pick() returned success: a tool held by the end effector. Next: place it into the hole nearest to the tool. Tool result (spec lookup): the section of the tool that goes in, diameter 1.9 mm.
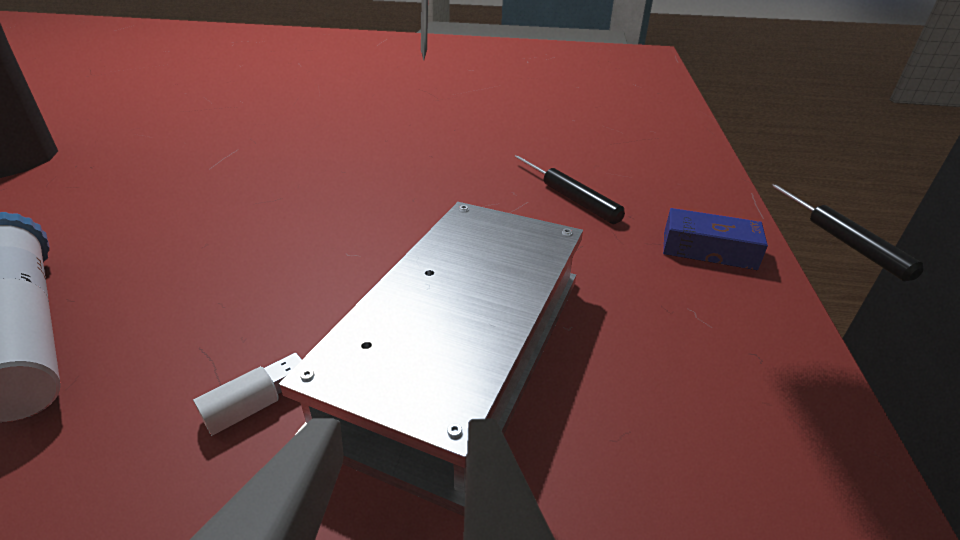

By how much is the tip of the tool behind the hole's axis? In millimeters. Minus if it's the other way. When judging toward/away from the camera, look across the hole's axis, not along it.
+2.7

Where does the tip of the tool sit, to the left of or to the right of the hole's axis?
Right

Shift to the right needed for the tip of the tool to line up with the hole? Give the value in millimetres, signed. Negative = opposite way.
-1.5

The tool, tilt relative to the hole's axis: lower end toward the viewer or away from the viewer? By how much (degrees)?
Toward, 21°

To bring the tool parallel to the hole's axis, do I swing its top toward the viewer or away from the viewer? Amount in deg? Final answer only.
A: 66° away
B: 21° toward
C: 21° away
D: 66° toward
B

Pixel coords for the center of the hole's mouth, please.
(429, 273)

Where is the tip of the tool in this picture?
(423, 60)

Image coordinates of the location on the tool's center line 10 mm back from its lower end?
(424, 22)

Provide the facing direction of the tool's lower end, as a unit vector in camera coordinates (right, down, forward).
[-0.05, 0.96, 0.26]

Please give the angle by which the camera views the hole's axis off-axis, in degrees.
54°

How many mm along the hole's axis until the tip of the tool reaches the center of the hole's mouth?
73.9 mm

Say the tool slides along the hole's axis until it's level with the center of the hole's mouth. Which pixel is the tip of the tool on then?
(433, 268)
